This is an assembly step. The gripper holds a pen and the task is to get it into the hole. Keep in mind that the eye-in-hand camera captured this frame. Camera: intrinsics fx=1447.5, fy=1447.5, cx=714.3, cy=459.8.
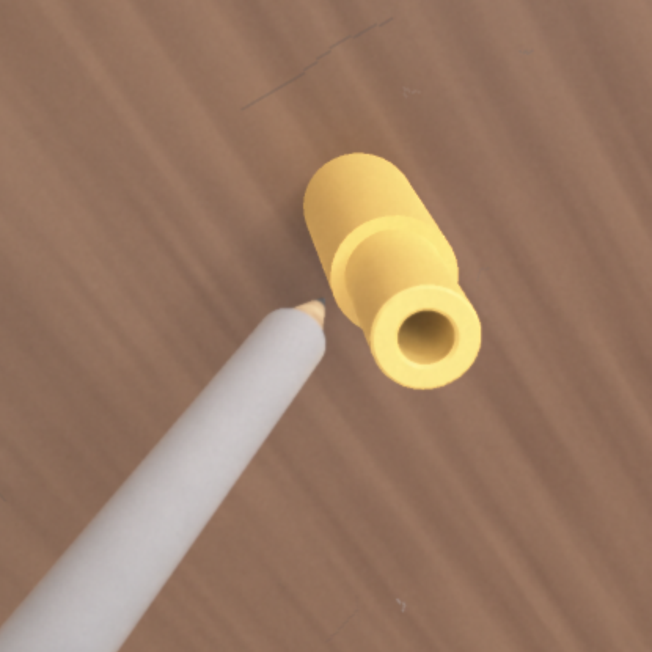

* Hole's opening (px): (426, 338)
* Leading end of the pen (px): (322, 300)
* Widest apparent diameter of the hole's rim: 58 px
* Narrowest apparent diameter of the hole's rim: 54 px
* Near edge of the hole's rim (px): (416, 313)
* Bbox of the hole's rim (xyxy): [397, 311, 455, 365]
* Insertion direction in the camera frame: [-0.34, -0.41, 0.84]
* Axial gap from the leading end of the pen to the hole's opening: 19.3 mm
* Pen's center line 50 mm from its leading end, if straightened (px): (388, 486)
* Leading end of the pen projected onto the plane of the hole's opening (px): (305, 251)
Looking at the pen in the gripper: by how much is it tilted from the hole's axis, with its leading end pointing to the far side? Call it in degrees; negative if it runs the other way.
6
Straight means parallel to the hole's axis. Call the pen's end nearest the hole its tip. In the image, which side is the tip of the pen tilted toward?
Right
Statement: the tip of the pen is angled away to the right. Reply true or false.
true
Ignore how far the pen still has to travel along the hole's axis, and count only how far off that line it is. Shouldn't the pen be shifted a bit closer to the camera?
No
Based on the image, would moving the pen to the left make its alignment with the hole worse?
Yes
